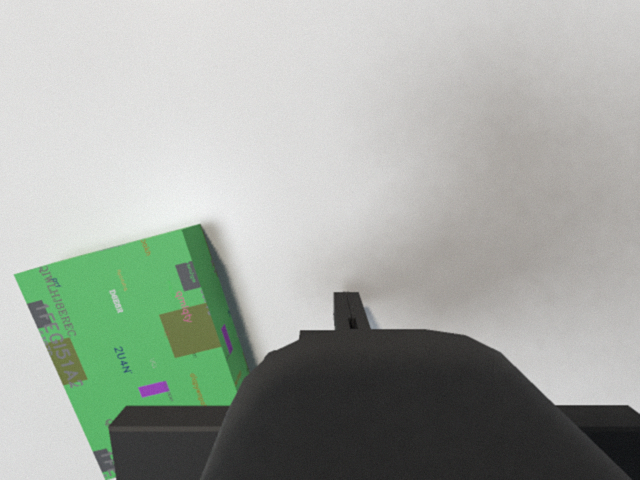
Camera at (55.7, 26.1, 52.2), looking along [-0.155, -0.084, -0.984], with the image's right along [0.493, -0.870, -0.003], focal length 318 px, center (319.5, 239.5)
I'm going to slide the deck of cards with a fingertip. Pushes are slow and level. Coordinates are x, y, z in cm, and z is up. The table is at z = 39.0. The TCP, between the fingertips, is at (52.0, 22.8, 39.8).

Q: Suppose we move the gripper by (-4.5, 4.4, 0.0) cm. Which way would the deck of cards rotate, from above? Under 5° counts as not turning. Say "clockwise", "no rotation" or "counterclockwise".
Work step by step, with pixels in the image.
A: The push goes from (345, 302) to (201, 341).
In the image, it goes mostly left.
The center of mass is at (152, 352).
The push's line passes through the center of mass.
Pushing left, through the center of mass, slides it with almost no turn.
Answer: no rotation
